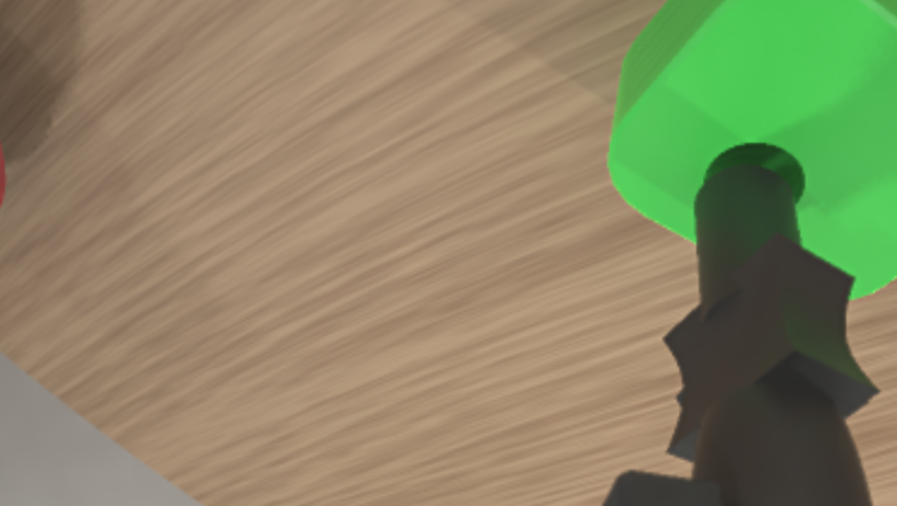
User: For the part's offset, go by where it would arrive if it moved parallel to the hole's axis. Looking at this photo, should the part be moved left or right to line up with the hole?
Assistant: It should be moved right.

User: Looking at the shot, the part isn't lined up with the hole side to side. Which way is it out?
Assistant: Left

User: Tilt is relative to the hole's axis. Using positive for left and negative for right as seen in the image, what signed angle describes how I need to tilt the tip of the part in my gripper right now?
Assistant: -3°

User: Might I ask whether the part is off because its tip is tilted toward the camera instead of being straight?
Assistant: Yes

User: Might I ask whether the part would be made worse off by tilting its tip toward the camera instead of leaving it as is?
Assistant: Yes

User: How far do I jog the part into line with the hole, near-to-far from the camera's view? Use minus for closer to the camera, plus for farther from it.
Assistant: -2 mm

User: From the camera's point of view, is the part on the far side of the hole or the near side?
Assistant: The far side

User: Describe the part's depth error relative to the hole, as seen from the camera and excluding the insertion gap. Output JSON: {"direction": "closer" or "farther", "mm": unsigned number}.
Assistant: {"direction": "farther", "mm": 2}
